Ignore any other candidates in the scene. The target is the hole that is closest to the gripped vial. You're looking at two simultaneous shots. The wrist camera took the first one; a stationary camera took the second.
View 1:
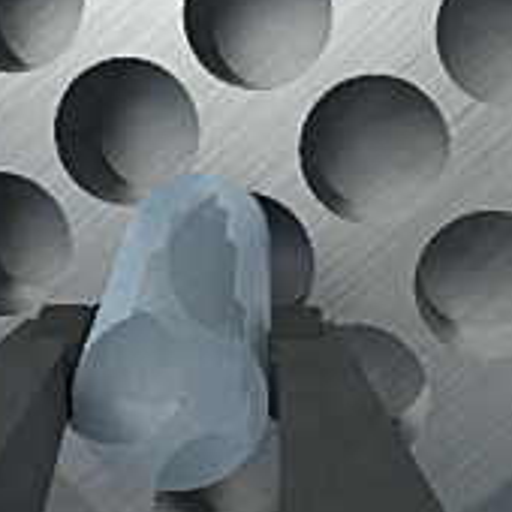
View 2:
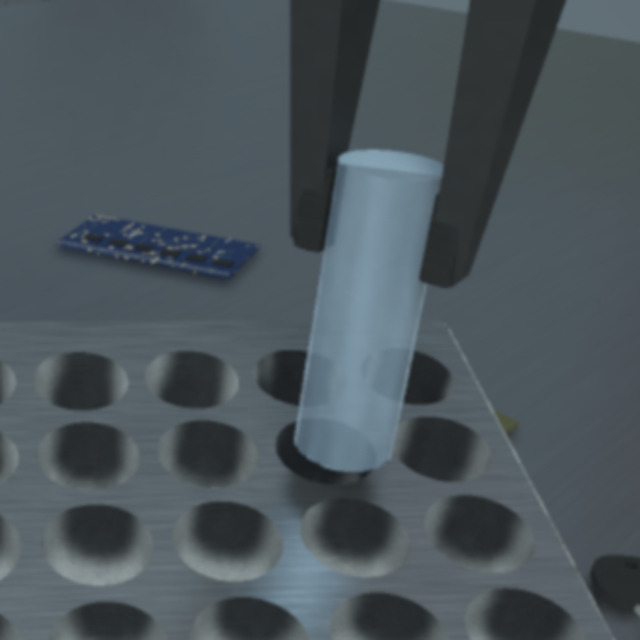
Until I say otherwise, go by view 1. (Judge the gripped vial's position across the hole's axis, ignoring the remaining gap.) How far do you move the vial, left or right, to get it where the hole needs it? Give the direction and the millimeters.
5.4 mm right
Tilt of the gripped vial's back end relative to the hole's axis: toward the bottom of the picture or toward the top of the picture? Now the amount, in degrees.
Down, 10 degrees
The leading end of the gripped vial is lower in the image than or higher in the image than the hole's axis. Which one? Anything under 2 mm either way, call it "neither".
Higher
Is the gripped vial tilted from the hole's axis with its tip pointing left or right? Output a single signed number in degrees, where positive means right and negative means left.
-7
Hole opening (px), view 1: (241, 264)
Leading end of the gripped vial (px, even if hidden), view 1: (199, 238)
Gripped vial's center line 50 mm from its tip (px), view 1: (178, 356)
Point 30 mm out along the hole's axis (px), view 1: (210, 293)
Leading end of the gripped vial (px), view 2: (342, 449)
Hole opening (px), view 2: (325, 450)
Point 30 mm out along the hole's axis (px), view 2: (350, 345)
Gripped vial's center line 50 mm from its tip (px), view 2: (381, 232)
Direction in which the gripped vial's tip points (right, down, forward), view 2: [-0.06, 0.87, 0.49]
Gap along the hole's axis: 6.6 mm
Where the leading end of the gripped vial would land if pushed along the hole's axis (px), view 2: (336, 471)
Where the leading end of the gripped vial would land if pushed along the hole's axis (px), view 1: (206, 233)
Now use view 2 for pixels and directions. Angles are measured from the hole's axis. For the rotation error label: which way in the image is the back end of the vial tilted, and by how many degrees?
Left, 3°
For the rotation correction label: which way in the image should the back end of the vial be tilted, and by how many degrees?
Right, 3°
